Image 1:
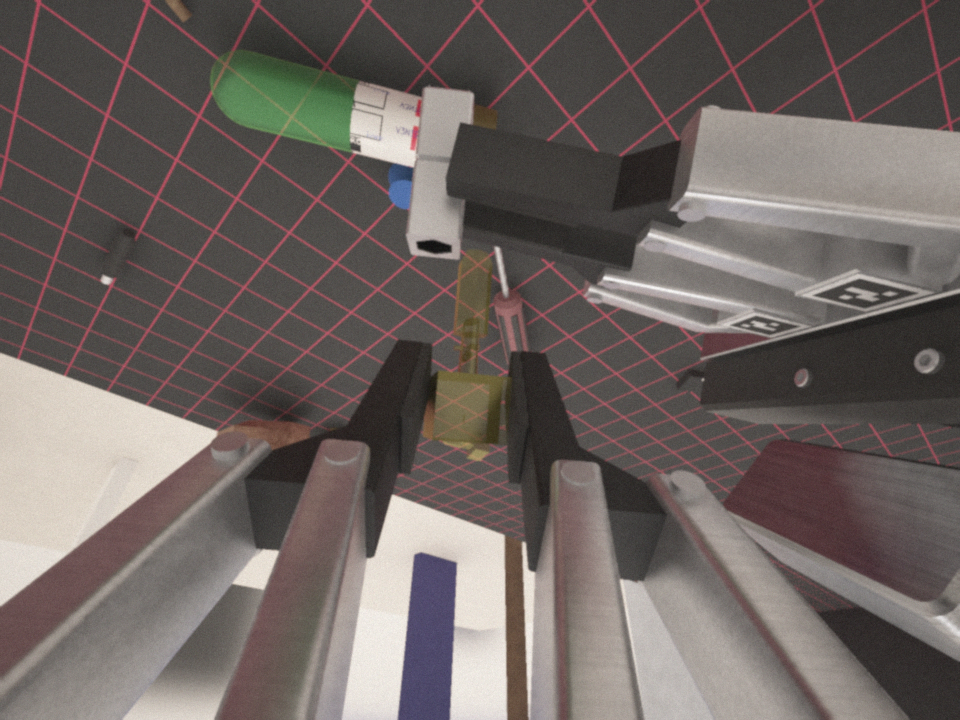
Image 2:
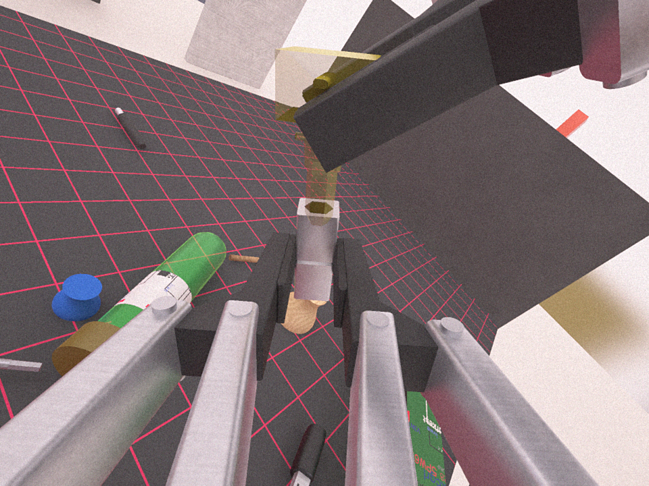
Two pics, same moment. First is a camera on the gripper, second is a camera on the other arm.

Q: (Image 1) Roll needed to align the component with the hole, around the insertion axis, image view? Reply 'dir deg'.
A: ccw 9

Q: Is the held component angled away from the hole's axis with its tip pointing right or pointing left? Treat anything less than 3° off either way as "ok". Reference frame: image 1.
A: ok

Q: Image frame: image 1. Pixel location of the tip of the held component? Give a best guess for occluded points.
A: [476, 253]

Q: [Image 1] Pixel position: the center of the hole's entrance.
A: [434, 247]

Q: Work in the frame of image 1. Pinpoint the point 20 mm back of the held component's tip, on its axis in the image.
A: [469, 338]

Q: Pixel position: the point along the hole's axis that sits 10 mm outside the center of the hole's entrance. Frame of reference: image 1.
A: [429, 289]

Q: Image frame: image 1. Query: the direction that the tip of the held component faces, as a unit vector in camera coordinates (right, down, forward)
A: [0.07, -0.99, 0.14]

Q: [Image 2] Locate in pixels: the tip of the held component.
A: [318, 221]

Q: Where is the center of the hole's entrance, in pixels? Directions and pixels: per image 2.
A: [318, 207]

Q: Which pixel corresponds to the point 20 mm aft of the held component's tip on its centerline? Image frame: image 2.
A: [323, 155]

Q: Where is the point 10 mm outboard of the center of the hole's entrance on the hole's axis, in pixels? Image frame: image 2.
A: [321, 178]

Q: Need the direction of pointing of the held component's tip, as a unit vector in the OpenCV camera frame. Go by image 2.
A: [-0.08, 0.82, 0.57]

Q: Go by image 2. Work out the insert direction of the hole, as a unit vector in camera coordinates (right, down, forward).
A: [-0.08, 0.83, 0.55]

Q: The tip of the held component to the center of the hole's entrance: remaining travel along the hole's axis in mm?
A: 0.5 mm

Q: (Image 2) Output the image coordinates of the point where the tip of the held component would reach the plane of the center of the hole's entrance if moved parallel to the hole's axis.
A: [317, 222]

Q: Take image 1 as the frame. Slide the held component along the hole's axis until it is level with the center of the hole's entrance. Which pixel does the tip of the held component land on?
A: [476, 251]
